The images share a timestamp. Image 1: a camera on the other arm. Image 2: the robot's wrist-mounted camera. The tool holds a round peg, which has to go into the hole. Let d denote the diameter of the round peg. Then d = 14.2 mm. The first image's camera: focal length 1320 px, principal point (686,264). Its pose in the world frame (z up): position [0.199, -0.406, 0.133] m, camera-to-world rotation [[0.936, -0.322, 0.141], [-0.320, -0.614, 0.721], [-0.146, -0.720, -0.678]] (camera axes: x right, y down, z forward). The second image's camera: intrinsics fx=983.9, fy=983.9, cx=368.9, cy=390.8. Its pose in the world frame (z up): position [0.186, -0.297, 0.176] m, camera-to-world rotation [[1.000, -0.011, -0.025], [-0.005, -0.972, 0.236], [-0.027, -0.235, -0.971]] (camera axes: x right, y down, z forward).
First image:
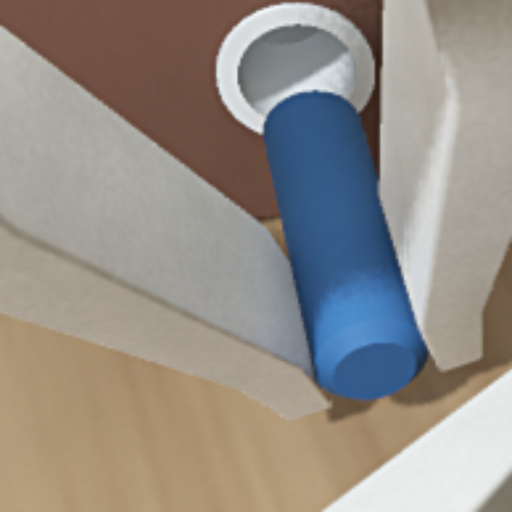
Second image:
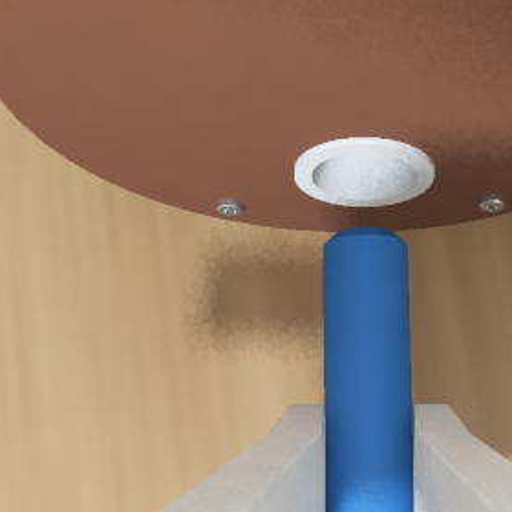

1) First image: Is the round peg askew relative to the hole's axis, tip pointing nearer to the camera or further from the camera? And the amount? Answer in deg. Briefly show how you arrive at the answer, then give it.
If it were straight, the round peg would be seen about 33° from end-on
It's seen about 38° from end-on
Its rear end leans 38 - 33 = 5° further from the camera, so its tip points nearer to the camera
Answer: 5° nearer

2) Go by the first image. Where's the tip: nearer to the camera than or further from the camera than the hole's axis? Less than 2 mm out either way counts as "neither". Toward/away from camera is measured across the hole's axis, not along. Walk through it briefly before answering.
The first image: tip at (310,121), hole at (297,75)
The second image: tip at (364,236), hole at (364,177)
Let g be the gap along the axis, d the offset away from the first image's camera, and s the offset to the right in the first image
s ≈ 0.4 mm
In the first image it looks 6.9 mm out along the axis: 0.51 g + 0.86 d = 6.9
In the second image it looks 9.5 mm out along the axis: 0.9 g + 0.43 d + 0.06 s = 9.5
Solving: g = 9.3 mm, d = 2.5 mm
Answer: further

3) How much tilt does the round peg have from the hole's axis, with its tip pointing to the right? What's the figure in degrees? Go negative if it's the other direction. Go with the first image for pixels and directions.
-1

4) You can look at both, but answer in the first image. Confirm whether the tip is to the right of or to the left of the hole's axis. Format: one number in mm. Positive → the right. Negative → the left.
+0.4
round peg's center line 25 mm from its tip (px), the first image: (339,232)
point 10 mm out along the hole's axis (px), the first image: (305,110)
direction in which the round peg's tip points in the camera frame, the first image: [-0.34, -0.67, 0.66]
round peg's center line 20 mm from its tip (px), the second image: (367,354)
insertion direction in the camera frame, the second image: [0.00, -0.97, 0.24]
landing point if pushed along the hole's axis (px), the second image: (364,184)
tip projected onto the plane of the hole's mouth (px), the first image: (303,88)
